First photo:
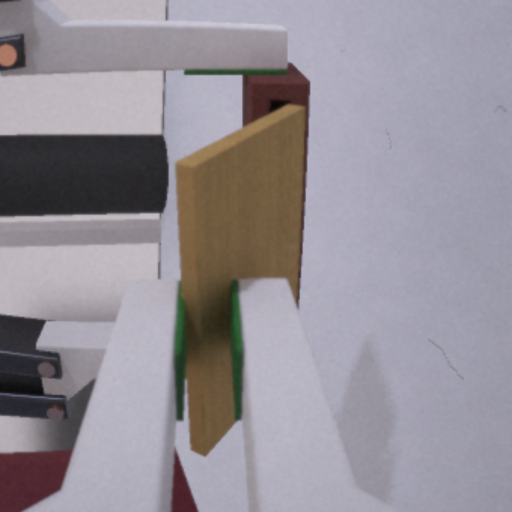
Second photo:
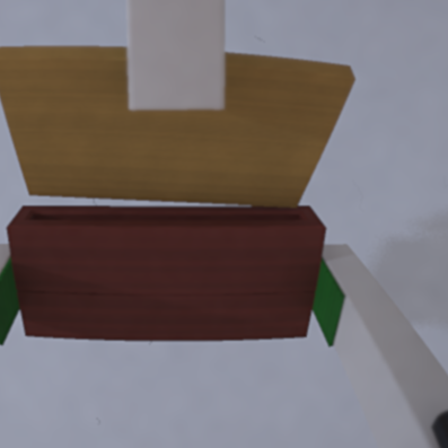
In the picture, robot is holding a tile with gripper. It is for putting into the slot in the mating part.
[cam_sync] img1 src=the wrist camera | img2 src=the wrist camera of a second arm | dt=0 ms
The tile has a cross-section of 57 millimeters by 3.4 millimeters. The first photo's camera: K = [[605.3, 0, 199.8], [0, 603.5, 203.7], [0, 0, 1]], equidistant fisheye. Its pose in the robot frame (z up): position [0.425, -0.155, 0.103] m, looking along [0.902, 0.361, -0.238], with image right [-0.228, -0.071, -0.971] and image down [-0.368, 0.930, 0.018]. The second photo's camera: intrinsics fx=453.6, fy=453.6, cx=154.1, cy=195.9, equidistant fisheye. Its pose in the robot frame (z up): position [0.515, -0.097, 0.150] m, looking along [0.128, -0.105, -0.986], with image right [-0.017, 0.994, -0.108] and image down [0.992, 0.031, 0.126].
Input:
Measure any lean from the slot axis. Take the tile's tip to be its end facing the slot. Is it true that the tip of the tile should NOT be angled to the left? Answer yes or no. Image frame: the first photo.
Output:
no
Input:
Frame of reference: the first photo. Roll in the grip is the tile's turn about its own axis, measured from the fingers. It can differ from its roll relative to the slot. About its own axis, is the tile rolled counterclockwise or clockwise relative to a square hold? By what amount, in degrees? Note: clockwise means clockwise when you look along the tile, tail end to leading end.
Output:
Counterclockwise, 1 deg
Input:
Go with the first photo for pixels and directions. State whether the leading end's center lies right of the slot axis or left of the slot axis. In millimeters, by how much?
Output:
Right, 3 mm
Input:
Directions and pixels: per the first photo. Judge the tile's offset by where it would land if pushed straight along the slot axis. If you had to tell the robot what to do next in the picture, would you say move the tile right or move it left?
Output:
I'd say move it left.
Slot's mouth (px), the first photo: (276, 237)
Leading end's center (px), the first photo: (292, 242)
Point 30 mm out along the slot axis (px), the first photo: (295, 313)
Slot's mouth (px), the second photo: (166, 215)
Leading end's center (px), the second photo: (164, 195)
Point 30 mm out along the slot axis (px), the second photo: (166, 67)
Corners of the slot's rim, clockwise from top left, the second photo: (33, 211), (299, 211), (304, 218), (27, 218)
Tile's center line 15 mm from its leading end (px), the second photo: (168, 148)
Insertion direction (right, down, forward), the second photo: [0.01, 0.93, 0.36]
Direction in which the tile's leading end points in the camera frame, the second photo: [-0.03, 0.58, 0.81]
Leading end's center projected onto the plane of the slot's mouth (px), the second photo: (164, 209)
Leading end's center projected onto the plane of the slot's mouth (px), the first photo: (290, 235)
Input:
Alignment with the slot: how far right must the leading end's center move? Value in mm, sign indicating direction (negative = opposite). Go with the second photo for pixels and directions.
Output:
0
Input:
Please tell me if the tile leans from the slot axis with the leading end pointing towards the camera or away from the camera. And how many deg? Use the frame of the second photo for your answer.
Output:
Away, 33 deg
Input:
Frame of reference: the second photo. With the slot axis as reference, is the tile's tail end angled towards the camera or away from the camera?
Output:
Towards
